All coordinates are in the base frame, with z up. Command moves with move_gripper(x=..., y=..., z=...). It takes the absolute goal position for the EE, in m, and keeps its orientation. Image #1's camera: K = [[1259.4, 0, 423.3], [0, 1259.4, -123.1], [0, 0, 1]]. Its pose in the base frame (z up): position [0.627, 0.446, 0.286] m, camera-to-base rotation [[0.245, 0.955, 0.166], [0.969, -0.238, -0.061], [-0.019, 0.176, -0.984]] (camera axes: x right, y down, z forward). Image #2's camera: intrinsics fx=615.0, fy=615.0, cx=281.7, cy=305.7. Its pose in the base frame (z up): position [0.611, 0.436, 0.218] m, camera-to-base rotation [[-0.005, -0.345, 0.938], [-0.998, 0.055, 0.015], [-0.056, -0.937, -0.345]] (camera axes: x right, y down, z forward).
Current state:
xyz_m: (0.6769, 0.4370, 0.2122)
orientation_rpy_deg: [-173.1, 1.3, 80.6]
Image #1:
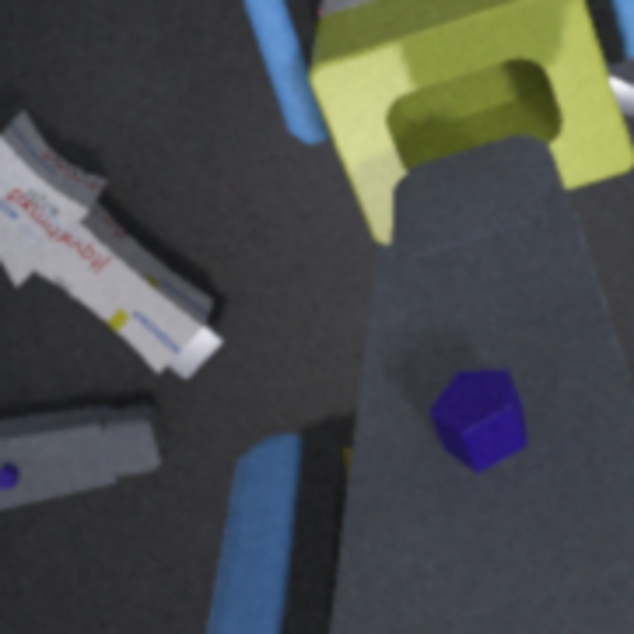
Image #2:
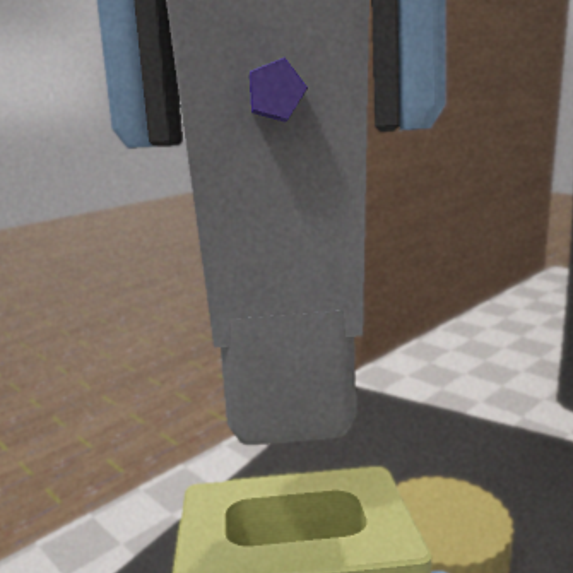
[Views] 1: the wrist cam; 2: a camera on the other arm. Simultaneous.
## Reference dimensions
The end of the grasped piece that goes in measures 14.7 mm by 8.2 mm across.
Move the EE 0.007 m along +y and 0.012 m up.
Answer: move_gripper(x=0.6769, y=0.4440, z=0.2242)
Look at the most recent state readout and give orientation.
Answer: [-173.1, 1.3, 80.6]
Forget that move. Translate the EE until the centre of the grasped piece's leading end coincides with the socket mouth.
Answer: move_gripper(x=0.6755, y=0.4372, z=0.2009)
